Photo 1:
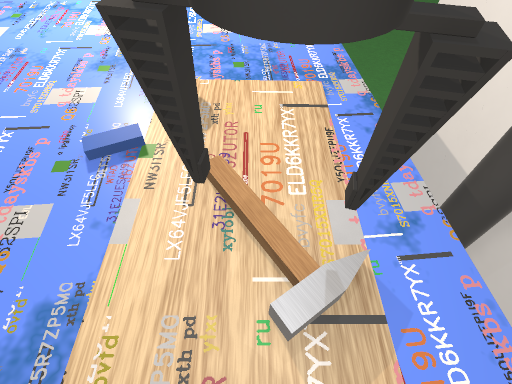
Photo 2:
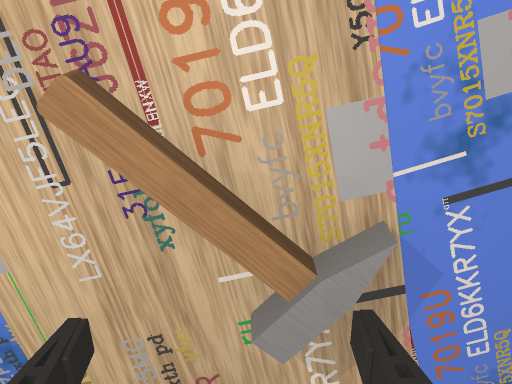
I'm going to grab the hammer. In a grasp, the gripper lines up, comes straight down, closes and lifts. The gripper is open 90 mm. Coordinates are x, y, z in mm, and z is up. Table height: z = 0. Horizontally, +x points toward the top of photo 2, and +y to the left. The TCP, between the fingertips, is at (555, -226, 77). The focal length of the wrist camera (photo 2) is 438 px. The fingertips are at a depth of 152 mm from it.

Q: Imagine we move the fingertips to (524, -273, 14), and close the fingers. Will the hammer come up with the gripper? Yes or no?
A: Yes

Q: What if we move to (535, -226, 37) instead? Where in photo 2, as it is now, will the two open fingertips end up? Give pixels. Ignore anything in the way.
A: (126, 308) and (327, 302)

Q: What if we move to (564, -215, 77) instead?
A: (55, 315) and (321, 307)
